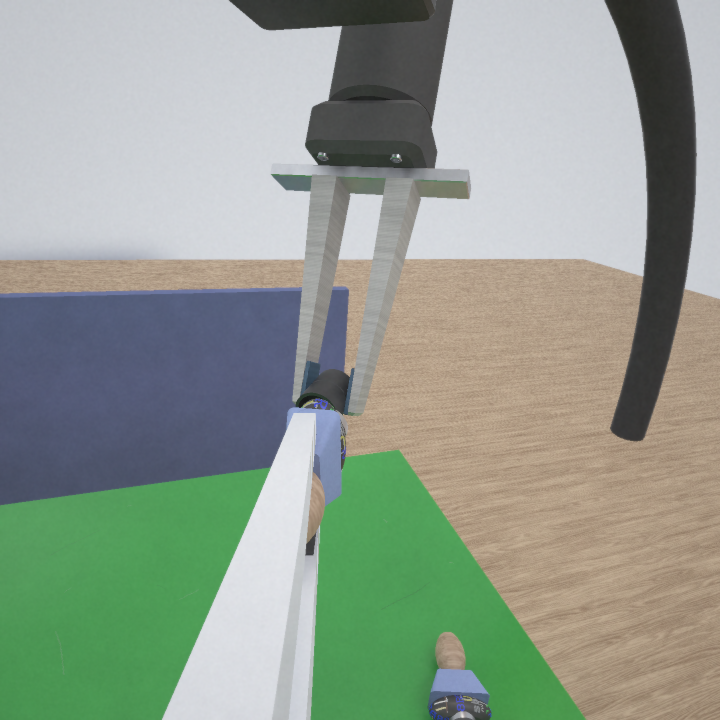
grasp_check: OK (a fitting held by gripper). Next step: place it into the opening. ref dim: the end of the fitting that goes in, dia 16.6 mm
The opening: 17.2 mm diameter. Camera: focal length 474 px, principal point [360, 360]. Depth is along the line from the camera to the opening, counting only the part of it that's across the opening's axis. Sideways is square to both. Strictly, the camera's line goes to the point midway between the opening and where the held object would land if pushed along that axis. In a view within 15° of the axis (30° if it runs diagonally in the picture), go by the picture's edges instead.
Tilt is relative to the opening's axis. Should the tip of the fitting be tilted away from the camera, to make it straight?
No
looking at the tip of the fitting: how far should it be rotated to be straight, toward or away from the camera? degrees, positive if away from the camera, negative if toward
-9°
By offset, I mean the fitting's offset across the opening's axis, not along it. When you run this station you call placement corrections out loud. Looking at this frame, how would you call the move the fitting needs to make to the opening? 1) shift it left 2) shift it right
1
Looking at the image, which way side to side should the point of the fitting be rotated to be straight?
Right
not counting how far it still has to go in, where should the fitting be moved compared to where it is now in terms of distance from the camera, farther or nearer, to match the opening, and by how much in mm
farther, 9.7 mm
